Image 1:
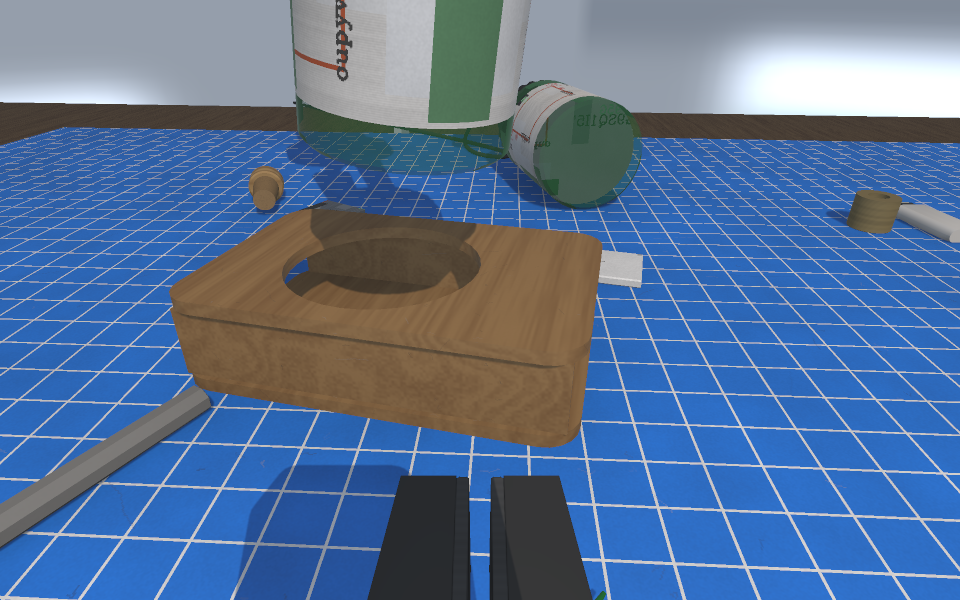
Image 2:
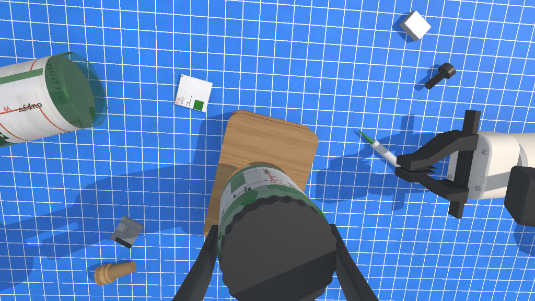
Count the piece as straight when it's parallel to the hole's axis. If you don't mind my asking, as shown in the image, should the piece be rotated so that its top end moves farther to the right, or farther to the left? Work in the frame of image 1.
Its top end should move 5° farther to the left.
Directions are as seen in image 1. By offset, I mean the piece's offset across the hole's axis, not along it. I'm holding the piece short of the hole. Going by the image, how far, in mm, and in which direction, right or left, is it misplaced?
10.1 mm, right
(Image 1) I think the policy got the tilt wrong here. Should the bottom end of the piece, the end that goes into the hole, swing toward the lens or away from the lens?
toward
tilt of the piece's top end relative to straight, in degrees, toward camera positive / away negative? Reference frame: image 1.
+5°
